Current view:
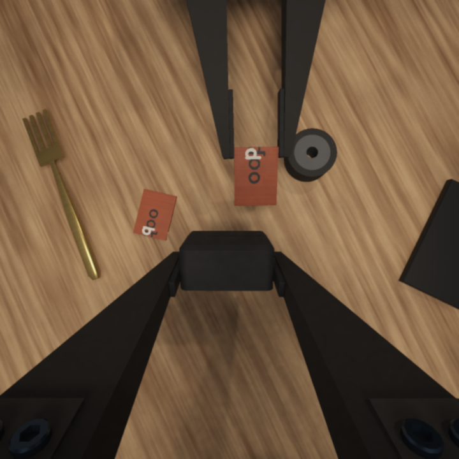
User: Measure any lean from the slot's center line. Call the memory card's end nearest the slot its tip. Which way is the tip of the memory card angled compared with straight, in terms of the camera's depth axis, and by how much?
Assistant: Away from the camera, 5°

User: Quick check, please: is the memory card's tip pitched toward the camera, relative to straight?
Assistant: No

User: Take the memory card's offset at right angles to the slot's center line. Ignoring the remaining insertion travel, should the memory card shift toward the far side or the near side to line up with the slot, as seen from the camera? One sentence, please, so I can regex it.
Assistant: It should shift toward the near side.

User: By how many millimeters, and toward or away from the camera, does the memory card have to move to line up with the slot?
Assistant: 30.0 mm toward the camera.

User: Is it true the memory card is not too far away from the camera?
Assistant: No

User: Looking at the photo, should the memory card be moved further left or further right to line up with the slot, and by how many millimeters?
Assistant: Further left, 10.8 mm
